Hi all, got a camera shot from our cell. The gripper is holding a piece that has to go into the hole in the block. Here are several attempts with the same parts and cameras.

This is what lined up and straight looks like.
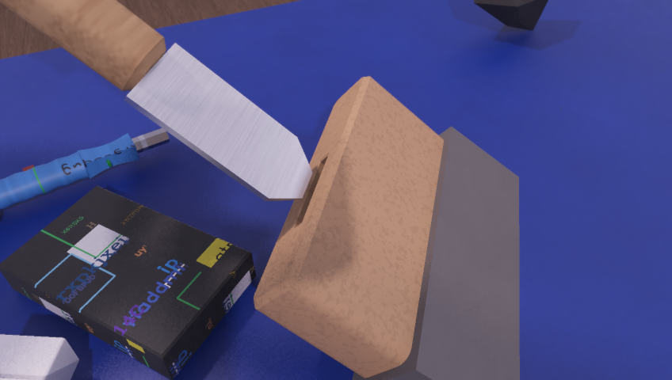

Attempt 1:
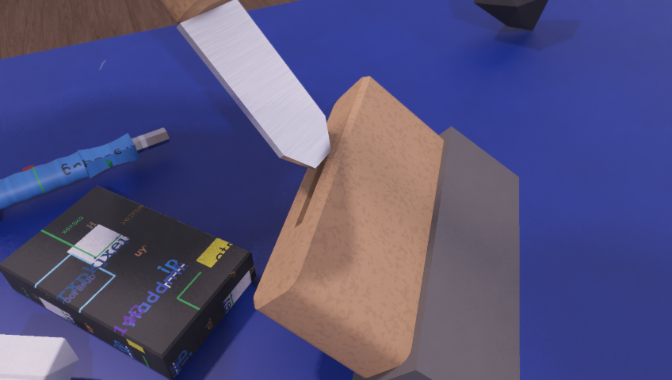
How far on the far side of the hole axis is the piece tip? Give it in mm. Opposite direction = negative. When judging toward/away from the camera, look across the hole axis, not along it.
3.5
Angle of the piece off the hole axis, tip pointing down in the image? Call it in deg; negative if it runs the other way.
15
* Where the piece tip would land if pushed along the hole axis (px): [326, 163]

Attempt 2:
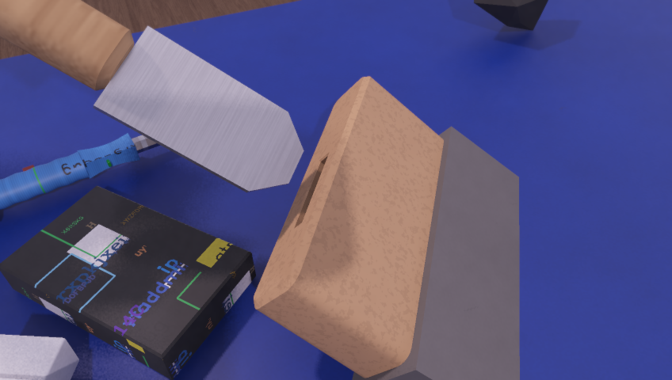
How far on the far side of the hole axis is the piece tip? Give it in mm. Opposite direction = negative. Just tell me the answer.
-2.0
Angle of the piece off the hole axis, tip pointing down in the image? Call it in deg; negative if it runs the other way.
-7
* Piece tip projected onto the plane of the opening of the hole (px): [317, 183]

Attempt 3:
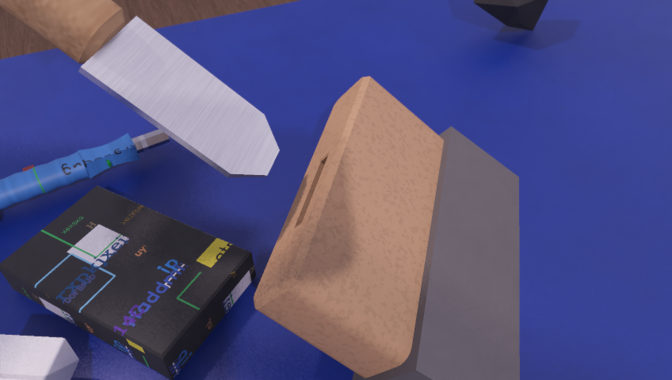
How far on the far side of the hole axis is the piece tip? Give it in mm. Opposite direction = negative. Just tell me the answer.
0.1
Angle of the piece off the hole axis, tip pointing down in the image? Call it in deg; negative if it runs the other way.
0
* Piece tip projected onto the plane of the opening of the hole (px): [309, 190]
